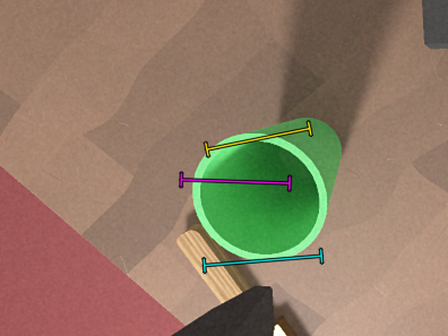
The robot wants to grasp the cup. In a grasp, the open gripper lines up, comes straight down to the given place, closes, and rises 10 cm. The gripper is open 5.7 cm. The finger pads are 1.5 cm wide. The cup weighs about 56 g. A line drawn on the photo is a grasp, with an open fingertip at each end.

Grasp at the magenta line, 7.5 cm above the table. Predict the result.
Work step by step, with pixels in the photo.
Open fingertips: (181, 179) and (289, 183)
Way in: clear.
The fingers overlap it by 2.8 cm from their tips.
Width at the pads: 0.5 cm
Once gripped, the pads press on it about 10° from head-on.
Weight: about 56 g
Center of mass: (289, 170), 2.8 cm horizontally from the middle of where it's gripped
The pads can hold that.
Answer: It's held firmly, and lifts cleanly.
